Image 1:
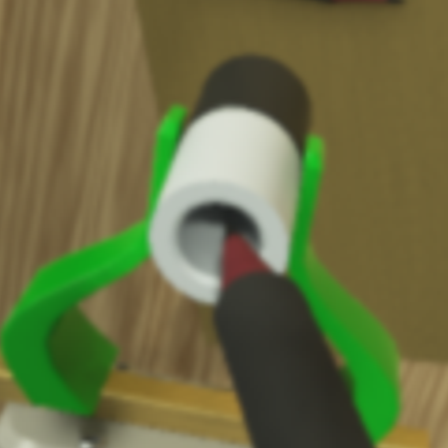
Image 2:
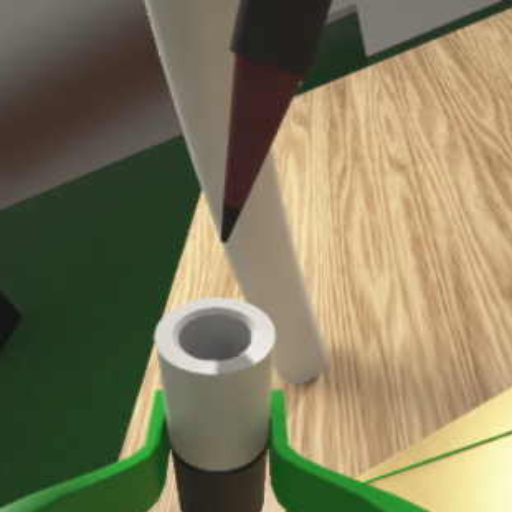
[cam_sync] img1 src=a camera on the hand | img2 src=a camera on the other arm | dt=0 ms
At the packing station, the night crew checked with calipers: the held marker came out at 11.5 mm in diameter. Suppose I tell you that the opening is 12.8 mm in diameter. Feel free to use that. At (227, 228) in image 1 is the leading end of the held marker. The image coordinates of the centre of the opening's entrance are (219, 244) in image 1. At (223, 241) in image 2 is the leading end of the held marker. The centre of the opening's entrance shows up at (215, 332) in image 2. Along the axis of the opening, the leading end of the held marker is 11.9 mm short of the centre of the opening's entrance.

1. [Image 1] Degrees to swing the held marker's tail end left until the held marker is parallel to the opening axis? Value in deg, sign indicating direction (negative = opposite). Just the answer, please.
14
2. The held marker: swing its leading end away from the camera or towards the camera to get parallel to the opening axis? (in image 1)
towards
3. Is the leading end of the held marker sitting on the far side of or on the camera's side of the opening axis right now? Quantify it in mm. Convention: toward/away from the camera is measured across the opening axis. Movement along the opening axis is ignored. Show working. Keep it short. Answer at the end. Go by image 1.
Image 1: leading end at (227, 228), opening at (219, 244)
Image 2: leading end at (223, 241), opening at (215, 332)
Let g be the gap along the axis, d the offset away from image 1's camera, and s the offset to the right in image 1
s ≈ 0.6 mm
In image 1 it looks -2.4 mm out along the axis: 0.49 g + 0.87 d = -2.4
In image 2 it looks 15.1 mm out along the axis: 0.78 g - 0.62 d - 0.1 s = 15.1
Solving: g = 11.9 mm, d = -9.5 mm
So: 9.5 mm to the camera's side
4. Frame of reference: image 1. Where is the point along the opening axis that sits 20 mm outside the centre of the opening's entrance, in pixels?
(199, 315)
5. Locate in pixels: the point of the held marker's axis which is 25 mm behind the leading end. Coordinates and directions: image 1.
(259, 310)
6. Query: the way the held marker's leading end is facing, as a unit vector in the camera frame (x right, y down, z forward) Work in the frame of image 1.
[-0.26, -0.56, 0.78]
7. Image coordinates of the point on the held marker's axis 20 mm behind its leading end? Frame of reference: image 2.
(257, 111)
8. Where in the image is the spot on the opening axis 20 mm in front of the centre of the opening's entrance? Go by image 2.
(210, 223)
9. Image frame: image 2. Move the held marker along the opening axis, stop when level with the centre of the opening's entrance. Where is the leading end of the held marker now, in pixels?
(224, 300)
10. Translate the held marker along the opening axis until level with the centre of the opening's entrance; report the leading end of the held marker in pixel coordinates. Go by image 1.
(238, 189)
